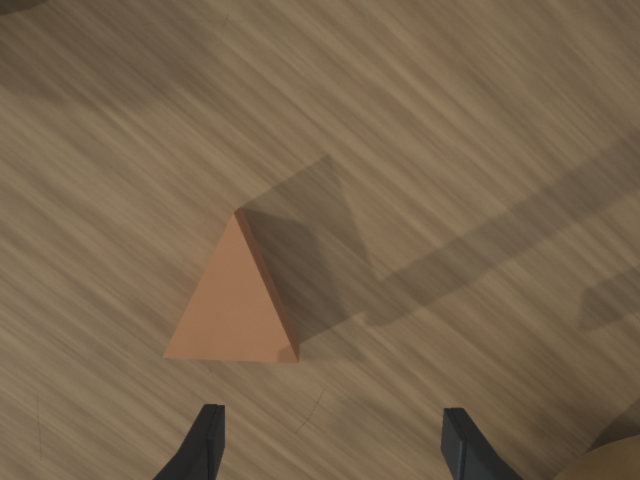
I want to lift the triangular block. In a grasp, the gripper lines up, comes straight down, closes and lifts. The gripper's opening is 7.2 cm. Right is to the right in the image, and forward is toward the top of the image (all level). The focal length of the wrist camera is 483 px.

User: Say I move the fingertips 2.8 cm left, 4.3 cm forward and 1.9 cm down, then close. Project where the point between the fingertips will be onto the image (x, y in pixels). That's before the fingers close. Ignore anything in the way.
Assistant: (251, 286)

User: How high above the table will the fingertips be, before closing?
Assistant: 1.1 cm

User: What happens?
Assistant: It's held firmly, and lifts cleanly.
